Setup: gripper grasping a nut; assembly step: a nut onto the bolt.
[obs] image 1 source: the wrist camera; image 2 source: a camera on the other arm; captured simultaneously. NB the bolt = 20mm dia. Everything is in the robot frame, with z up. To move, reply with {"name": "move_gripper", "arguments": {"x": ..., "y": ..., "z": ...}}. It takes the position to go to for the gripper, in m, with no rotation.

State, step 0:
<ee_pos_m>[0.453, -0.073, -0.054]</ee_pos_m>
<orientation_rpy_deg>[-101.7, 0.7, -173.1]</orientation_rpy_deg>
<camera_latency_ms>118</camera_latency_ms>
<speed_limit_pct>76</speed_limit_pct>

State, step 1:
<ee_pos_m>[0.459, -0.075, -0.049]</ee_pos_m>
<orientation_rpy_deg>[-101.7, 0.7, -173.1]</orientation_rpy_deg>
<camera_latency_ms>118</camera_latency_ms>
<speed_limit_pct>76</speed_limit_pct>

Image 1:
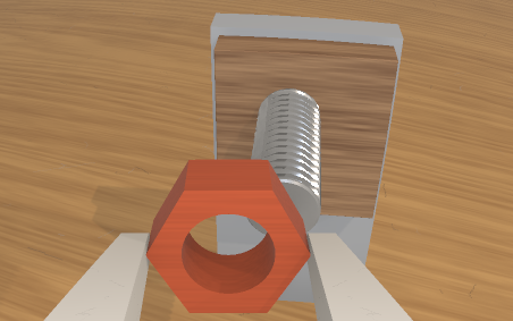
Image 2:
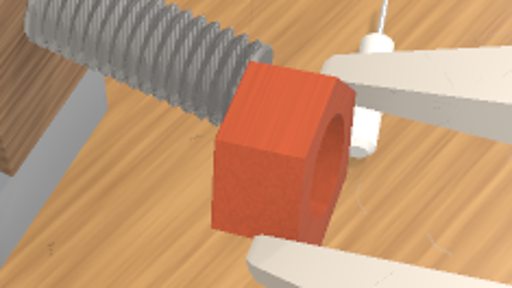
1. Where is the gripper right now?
[0.459, -0.075, -0.049]

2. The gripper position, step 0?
[0.453, -0.073, -0.054]

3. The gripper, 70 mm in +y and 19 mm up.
{"name": "move_gripper", "arguments": {"x": 0.459, "y": -0.005, "z": -0.030}}
